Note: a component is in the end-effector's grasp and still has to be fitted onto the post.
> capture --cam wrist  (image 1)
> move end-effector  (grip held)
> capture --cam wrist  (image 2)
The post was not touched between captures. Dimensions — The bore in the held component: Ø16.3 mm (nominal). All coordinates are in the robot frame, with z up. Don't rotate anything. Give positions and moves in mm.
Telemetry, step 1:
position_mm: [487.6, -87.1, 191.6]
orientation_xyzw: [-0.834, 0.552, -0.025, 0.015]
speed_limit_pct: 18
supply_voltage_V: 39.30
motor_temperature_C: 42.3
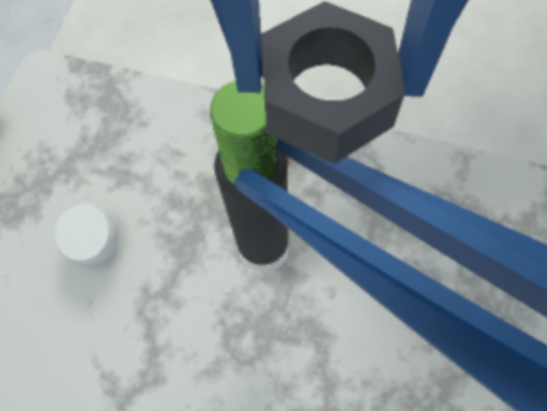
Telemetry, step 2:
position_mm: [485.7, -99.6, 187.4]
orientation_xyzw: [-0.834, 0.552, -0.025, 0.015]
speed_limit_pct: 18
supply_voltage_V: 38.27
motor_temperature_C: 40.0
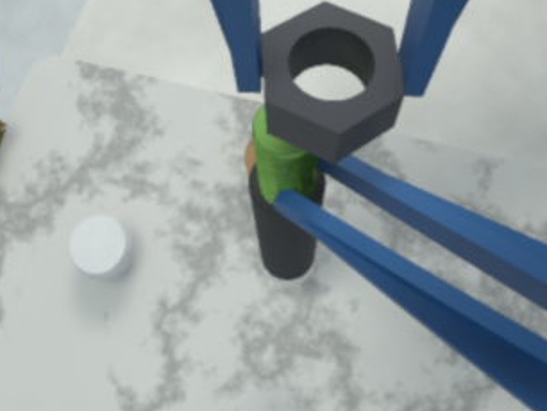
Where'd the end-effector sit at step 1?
[487.6, -87.1, 191.6]
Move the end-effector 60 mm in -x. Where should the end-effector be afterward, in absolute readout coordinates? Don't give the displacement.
[425.7, -99.6, 187.4]
